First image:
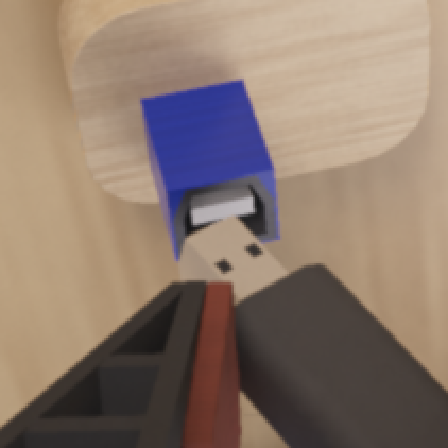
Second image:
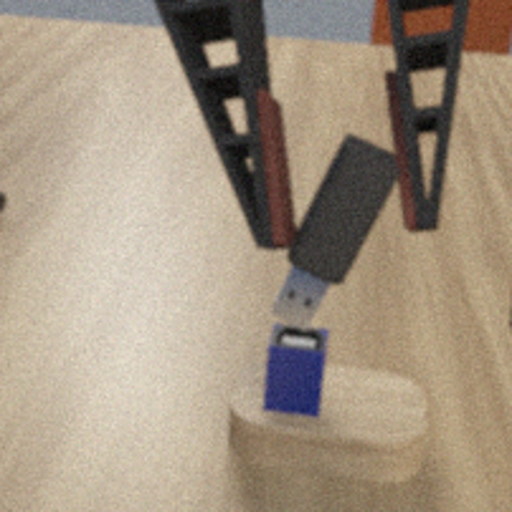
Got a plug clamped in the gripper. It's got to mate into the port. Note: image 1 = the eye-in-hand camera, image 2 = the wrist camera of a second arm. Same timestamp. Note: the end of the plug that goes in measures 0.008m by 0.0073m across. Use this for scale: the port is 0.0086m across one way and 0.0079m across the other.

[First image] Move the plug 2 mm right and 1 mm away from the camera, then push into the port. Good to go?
No. Swing the plug's back end 20.0 degrees left, pivoting on its leading end. Then make that move, and slide it straight in.
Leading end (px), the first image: [211, 249]
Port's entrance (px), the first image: [224, 216]
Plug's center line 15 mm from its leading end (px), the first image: [294, 340]
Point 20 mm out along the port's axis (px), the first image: [269, 361]
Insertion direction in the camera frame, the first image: [-0.27, -0.70, 0.66]
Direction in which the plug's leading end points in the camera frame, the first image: [-0.59, -0.57, 0.57]
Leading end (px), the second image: [289, 315]
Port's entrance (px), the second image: [299, 337]
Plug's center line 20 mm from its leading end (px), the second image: [332, 230]
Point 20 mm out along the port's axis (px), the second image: [307, 245]
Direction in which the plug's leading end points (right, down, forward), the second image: [-0.40, 0.85, 0.33]
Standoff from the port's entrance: 4 mm
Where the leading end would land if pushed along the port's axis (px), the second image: [287, 335]
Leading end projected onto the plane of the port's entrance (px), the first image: [202, 219]
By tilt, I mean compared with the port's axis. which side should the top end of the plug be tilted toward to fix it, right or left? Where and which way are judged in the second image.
left
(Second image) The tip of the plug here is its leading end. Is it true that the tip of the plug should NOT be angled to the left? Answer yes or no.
yes
